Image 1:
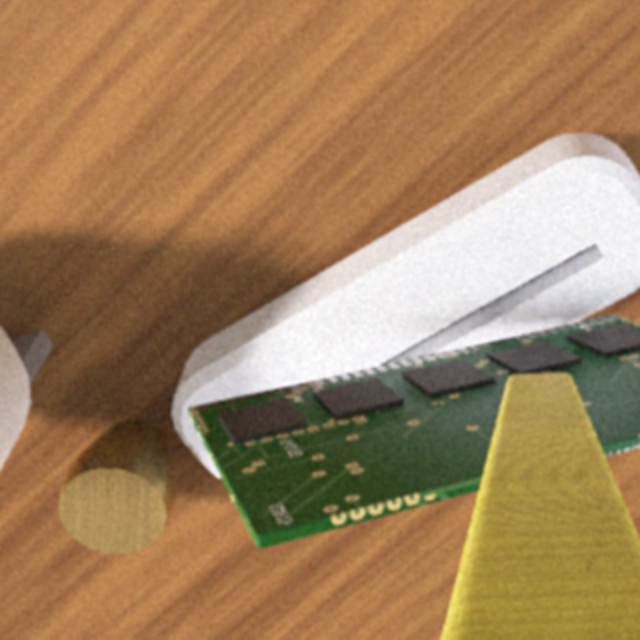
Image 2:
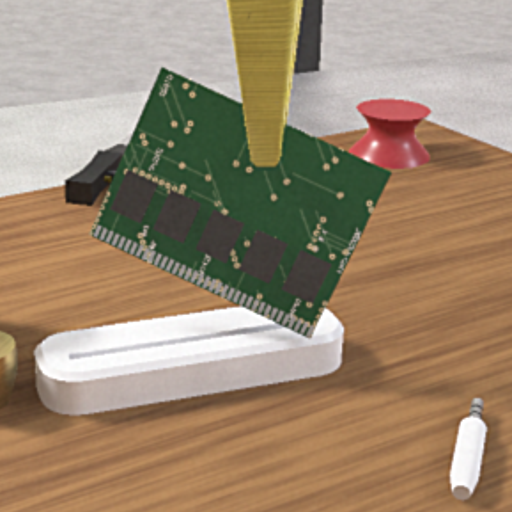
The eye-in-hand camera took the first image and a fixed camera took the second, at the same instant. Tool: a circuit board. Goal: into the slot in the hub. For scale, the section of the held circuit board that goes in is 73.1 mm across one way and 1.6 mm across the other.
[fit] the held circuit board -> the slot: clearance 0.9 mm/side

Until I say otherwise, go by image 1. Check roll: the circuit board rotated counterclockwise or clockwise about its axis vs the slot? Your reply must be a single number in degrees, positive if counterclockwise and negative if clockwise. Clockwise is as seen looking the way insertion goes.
-29
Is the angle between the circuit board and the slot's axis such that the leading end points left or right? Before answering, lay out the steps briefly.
Leading end at (416, 361)
30 mm back along its center line: (486, 409)
If it were straight, that would be at (414, 480)
The difference has a component of 71.3 px right
At about 7.27 px/mm, that's 71.3 / 7.27 = 9.8 mm
Its rear end leans asin(9.8 / 30) = 19° that way, so its leading end points left
=> left
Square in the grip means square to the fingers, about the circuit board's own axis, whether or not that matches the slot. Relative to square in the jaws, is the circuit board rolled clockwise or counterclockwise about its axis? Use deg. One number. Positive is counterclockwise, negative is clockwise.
-3
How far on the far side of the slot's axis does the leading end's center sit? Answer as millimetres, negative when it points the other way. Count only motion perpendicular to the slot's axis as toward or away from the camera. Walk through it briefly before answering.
Image 1: leading end at (416, 361), slot at (415, 354)
Image 2: leading end at (199, 286), slot at (191, 338)
Let g be the gap along the axis, d the offset away from image 1's camera, and s the offset to the right in image 1
s ≈ 0.1 mm
In image 1 it looks 1.2 mm out along the axis: 0.53 g + 0.85 d = 1.2
In image 2 it looks 15.6 mm out along the axis: 0.88 g - 0.46 d - 0.12 s = 15.6
Solving: g = 13.9 mm, d = -7.3 mm
=> -7.3
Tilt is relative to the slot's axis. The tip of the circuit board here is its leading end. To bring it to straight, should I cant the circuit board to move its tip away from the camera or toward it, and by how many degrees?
Tip toward the camera, 20°
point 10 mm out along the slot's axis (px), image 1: (415, 386)
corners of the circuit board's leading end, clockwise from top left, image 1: (197, 404), (606, 315), (607, 324), (199, 414)
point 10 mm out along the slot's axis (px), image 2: (192, 308)
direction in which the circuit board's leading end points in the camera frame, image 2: [-0.41, 0.89, 0.20]
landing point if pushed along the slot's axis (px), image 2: (198, 327)
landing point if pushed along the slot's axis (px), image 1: (417, 317)
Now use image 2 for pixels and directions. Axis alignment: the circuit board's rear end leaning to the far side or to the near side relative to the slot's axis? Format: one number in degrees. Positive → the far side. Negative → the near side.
14
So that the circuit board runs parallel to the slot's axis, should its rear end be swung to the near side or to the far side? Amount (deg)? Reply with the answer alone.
near side, 14°
